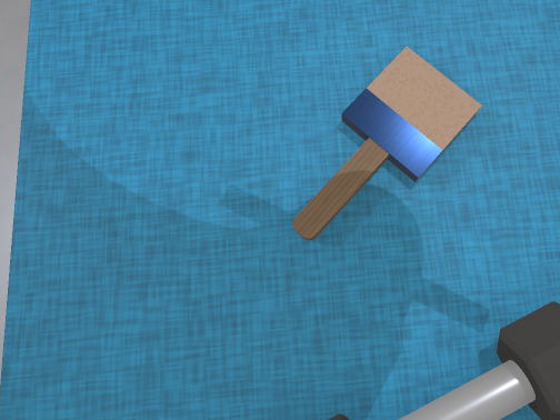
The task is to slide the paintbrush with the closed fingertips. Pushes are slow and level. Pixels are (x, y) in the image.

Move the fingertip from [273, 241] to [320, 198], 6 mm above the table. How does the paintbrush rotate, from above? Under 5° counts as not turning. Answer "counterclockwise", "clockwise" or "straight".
straight
